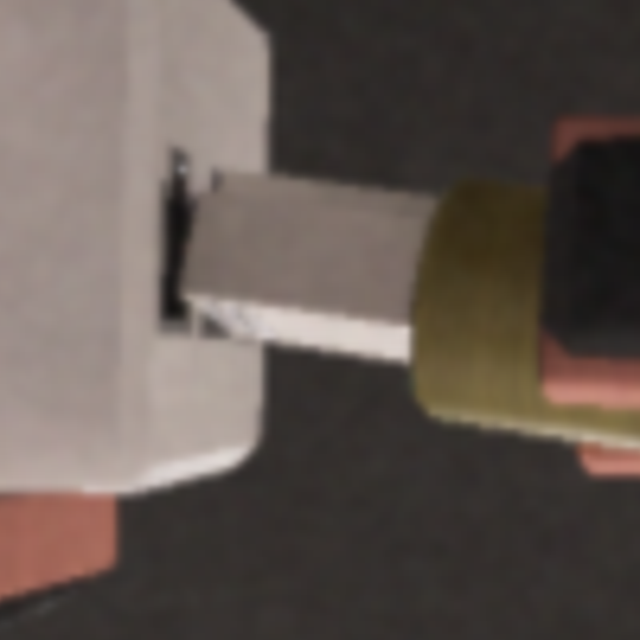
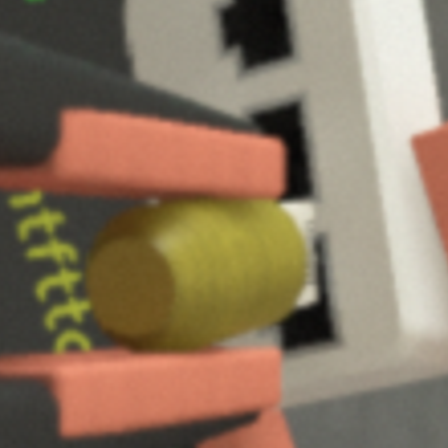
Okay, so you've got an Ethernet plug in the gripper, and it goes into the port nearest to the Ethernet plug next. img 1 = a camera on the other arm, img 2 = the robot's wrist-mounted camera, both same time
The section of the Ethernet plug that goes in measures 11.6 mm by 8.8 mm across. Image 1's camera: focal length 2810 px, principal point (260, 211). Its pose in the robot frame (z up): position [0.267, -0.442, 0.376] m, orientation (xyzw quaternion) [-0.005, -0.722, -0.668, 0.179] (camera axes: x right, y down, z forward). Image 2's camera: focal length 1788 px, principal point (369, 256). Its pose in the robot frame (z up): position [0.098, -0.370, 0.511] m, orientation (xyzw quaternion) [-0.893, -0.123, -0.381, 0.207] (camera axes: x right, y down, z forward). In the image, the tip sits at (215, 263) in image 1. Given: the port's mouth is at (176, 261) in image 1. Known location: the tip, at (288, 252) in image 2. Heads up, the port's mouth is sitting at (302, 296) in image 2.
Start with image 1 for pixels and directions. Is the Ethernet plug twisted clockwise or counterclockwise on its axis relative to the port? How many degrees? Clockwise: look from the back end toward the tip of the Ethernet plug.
11° clockwise
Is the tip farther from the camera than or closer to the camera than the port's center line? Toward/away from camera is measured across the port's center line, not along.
Farther
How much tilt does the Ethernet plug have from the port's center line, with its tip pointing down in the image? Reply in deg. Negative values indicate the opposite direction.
-7
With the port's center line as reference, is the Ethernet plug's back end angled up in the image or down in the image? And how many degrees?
7° down
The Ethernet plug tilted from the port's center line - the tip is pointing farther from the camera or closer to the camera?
Farther
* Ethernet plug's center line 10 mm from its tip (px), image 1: (366, 285)
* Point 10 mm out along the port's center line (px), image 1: (340, 264)
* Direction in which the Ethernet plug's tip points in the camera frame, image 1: [-0.93, -0.13, 0.33]
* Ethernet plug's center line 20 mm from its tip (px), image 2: (231, 264)
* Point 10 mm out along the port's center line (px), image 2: (262, 288)
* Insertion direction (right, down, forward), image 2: [0.42, 0.11, 0.90]
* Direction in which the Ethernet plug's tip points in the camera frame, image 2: [0.27, -0.07, 0.96]
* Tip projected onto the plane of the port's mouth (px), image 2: (295, 253)
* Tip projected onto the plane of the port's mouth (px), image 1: (189, 262)
